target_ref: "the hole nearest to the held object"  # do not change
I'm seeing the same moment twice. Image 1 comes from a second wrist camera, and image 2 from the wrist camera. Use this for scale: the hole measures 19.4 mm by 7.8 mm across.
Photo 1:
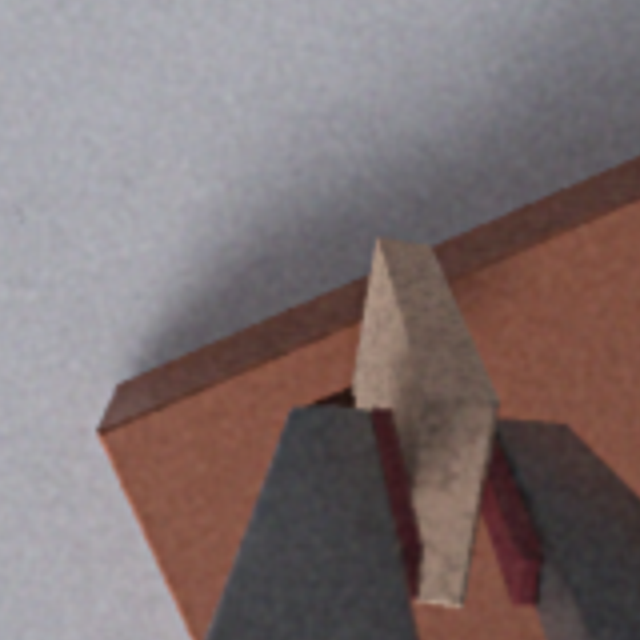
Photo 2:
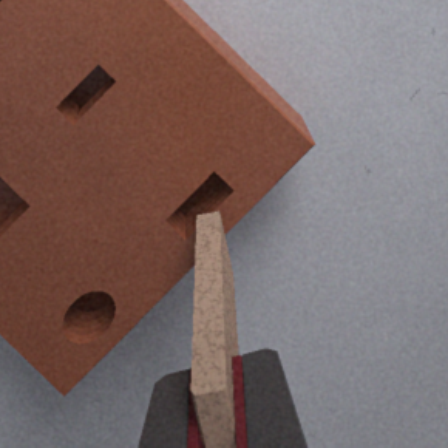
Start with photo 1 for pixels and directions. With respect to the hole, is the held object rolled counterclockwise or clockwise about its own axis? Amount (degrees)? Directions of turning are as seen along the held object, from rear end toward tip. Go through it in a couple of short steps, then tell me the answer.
Across its tip, its midline runs from (369, 309) to (412, 315)
Matched to the hole, that would run from (382, 292) to (399, 332)
So it's rolled about 57° counterclockwise
=> counterclockwise, 57°
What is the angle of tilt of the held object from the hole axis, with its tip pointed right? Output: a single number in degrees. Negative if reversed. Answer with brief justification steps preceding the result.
Tip at (390, 312)
50 mm back along its center line: (441, 491)
If it were straight, that would be at (420, 475)
The difference has a component of 18.0 px right
At about 11.83 px/mm, that's 18.0 / 11.83 = 1.5 mm
Its rear end leans asin(1.5 / 50) = 2° that way, so its tip points left
=> -2
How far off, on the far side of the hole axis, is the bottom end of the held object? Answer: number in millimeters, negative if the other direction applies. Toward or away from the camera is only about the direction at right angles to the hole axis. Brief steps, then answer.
Photo 1: tip at (390, 312), hole at (391, 402)
Photo 2: tip at (215, 244), hole at (199, 205)
Let g be the gap along the axis, d the offset away from photo 1's camera, and s the offset to the right in photo 1
s ≈ 1.7 mm
In photo 1 it looks -10.4 mm out along the axis: 0.33 g + 0.94 d - 0.01 s = -10.4
In photo 2 it looks 9.2 mm out along the axis: 0.52 g - 0.75 d + 0.4 s = 9.2
Solving: g = 0.3 mm, d = -11.2 mm
=> -11.2
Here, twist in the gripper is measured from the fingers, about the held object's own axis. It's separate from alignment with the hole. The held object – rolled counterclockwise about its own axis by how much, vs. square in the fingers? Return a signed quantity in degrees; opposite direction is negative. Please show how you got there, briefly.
Across its tip, its midline runs from (369, 309) to (412, 315)
Square in the fingers, that would run from (368, 310) to (412, 313)
So it's rolled about 5° clockwise
=> -5
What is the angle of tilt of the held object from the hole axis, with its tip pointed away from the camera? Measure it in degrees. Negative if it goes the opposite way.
-2
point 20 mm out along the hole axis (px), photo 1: (400, 466)
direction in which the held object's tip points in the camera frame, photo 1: [-0.03, -0.08, 1.00]
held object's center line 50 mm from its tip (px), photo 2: (219, 427)
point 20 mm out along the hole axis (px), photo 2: (202, 256)
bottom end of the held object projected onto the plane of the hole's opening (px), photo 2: (215, 243)
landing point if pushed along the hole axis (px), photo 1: (390, 311)
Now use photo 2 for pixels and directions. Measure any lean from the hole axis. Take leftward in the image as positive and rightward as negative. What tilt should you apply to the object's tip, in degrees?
2°
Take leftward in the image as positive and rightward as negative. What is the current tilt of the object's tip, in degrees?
-2°
